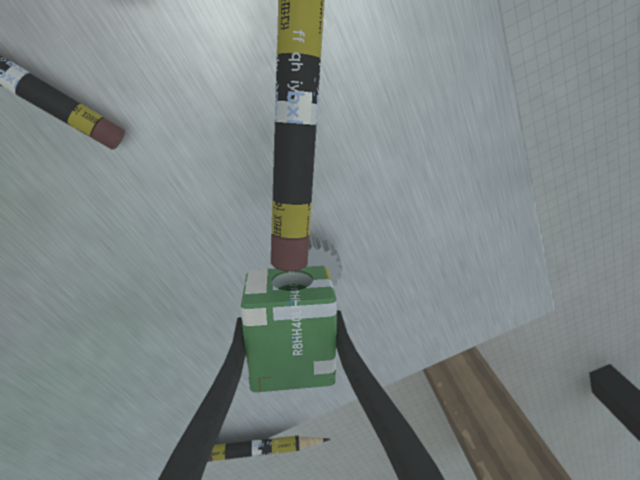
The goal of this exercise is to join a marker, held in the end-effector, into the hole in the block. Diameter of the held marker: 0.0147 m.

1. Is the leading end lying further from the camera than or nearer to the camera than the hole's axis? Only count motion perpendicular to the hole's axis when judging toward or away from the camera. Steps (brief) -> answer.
Leading end at [289, 265], hole at [292, 279]
Gap along the axis ≈ 8.0 mm
Pushed straight in, it lands at [289, 282]
Its miss has a component of 2.8 px nearer to the camera
Scale that way ≈ 1.22 px/mm
Offset = 2.8 / 1.22 = 2.3 mm
=> nearer
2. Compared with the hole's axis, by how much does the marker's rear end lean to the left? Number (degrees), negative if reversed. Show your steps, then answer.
Leading end at [289, 265]
50 mm back along its center line: [295, 133]
If it were straight, that would be at [282, 134]
The difference has a component of 12.6 px to the right
At about 2.9 px/mm, that's 12.6 / 2.9 = 4.3 mm
Its rear end leans asin(4.3 / 50) = 5° that way, so its leading end points to the left
=> -5
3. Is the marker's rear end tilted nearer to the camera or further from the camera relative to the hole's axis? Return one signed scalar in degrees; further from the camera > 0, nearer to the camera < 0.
+5
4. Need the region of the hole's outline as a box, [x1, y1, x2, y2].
[271, 270, 313, 290]
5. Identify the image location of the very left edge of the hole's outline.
[271, 281]
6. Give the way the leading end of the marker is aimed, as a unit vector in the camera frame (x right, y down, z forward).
[-0.07, 0.95, 0.31]
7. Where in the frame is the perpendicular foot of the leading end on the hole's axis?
[291, 262]
